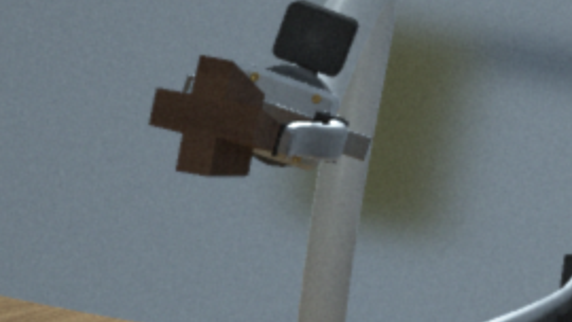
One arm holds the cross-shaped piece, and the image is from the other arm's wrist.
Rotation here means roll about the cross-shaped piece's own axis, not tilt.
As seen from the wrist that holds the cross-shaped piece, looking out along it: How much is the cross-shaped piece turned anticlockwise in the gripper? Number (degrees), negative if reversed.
-7

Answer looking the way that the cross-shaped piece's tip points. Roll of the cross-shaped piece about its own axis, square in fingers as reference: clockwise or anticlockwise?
Clockwise

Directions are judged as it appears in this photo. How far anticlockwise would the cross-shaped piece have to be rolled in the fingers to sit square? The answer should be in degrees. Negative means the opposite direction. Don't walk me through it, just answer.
-7

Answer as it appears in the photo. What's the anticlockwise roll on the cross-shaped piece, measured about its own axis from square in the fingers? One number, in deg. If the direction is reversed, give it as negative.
7
